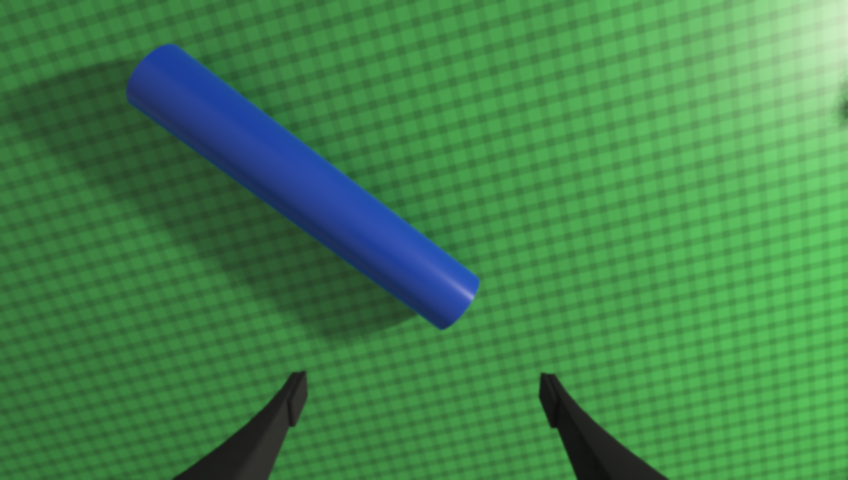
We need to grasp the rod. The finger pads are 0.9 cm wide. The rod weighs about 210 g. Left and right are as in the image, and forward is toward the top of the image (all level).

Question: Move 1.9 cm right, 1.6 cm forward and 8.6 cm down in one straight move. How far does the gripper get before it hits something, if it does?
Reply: All the way

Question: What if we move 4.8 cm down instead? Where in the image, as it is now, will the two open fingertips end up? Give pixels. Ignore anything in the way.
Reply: (336, 316) and (510, 317)

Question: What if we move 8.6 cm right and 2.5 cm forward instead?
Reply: (594, 308) and (838, 310)

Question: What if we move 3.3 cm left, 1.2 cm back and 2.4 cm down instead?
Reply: (236, 373) and (431, 375)

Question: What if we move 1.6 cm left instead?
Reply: (254, 383) and (486, 384)

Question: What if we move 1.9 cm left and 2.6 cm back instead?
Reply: (256, 453) and (476, 455)

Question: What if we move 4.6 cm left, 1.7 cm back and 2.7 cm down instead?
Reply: (206, 381) and (396, 382)

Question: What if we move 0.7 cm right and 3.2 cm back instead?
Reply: (335, 468) and (554, 470)

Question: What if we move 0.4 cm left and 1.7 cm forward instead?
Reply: (291, 333) and (530, 335)
